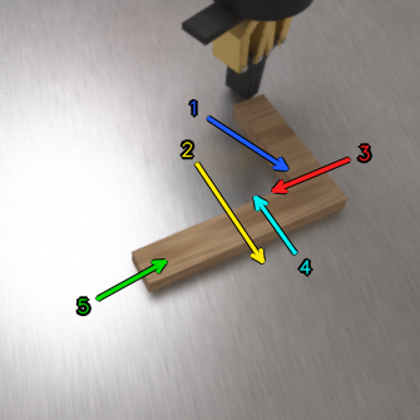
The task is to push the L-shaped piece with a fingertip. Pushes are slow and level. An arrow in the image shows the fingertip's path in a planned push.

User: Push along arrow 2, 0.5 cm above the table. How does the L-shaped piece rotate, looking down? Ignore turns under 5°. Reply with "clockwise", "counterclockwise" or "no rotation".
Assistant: counterclockwise
